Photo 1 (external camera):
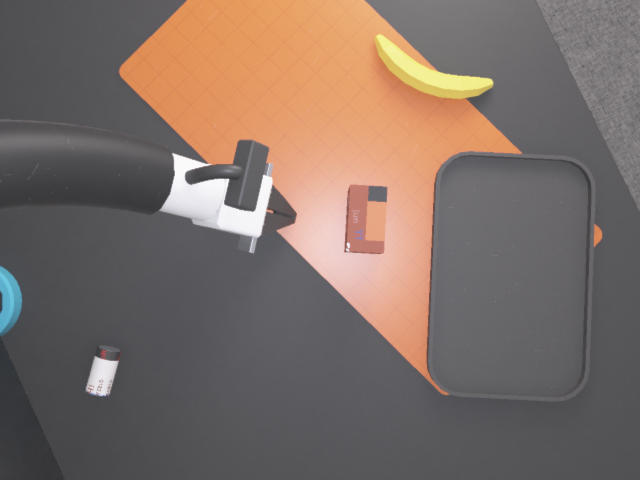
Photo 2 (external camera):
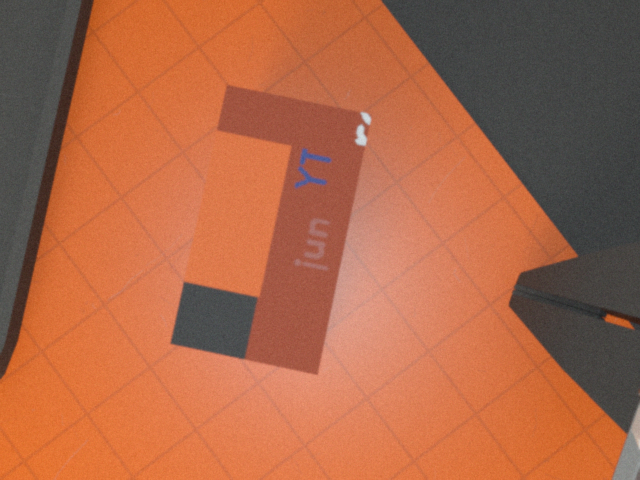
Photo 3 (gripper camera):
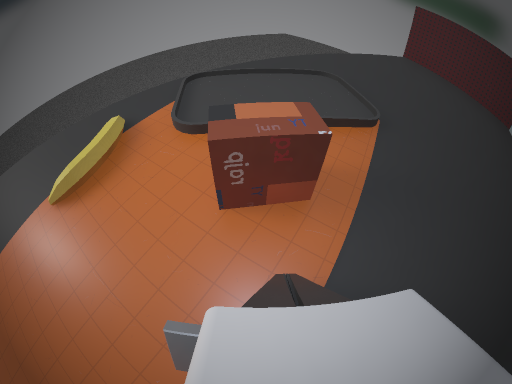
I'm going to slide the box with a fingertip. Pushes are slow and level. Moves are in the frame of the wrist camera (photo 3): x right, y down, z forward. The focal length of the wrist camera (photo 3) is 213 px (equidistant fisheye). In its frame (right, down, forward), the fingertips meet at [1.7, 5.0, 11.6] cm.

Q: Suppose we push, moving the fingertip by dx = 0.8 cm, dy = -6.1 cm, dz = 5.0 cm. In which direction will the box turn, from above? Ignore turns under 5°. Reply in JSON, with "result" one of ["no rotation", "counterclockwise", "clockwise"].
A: {"result": "counterclockwise"}

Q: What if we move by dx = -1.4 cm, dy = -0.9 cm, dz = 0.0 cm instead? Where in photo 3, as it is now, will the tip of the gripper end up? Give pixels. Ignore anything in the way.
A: [262, 264]

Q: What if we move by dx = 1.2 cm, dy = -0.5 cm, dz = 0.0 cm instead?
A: [306, 268]
